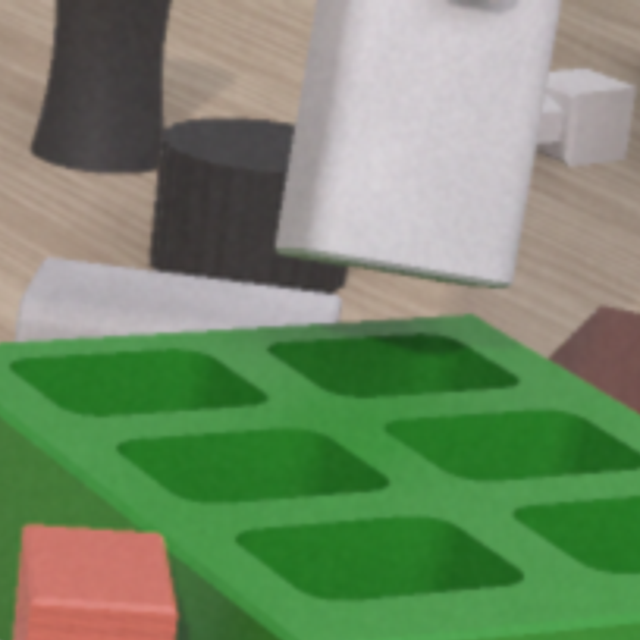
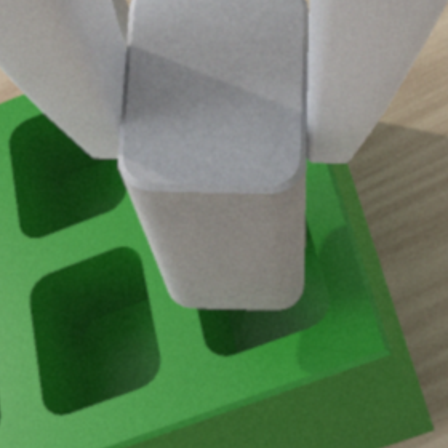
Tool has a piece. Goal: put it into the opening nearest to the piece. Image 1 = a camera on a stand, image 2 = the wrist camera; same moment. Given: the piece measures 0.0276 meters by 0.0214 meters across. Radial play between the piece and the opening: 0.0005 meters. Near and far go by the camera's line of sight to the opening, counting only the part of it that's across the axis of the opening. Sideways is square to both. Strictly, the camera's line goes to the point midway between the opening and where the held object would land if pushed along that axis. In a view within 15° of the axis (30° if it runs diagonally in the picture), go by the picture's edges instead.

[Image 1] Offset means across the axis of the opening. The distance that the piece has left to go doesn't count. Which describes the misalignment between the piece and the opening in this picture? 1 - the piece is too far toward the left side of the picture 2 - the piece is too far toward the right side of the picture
1
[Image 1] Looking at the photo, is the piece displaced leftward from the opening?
Yes
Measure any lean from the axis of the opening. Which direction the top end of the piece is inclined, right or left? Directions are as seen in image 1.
It is inclined to the right.
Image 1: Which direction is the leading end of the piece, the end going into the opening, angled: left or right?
left
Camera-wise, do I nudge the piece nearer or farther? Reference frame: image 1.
nearer
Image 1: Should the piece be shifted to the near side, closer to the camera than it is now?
Yes
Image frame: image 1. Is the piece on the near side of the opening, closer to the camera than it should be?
No
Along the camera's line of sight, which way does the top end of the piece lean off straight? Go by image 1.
Away from the camera
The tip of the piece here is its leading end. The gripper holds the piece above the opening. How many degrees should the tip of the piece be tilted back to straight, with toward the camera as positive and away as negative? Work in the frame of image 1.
-18°
